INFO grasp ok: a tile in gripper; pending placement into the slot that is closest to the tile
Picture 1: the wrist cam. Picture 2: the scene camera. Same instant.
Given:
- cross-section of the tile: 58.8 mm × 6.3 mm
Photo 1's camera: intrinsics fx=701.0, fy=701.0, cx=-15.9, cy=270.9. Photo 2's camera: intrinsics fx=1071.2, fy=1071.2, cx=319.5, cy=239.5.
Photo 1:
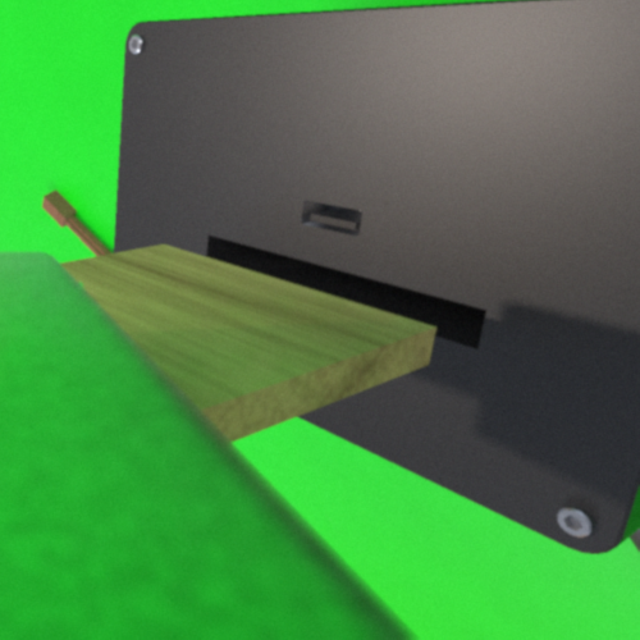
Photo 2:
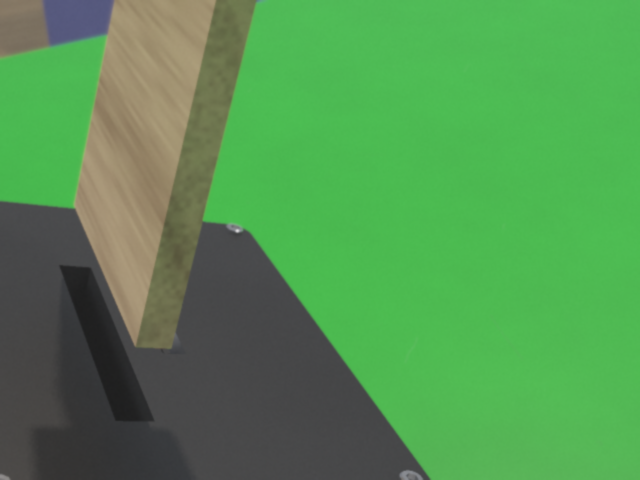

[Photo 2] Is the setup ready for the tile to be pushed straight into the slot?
Yes. It's lined up and straight, so guide it straight in.
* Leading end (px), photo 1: (274, 293)
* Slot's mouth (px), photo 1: (320, 282)
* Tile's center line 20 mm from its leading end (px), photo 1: (200, 312)
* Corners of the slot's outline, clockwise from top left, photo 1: (208, 234), (486, 310), (478, 349), (205, 263)
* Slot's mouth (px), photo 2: (101, 334)
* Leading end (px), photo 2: (117, 269)
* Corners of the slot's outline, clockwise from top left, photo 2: (58, 264), (90, 267), (155, 421), (115, 421)
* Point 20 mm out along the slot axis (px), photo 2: (121, 243)
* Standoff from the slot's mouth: 14.5 mm
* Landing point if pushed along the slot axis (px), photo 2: (102, 334)
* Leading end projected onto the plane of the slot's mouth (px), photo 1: (321, 281)
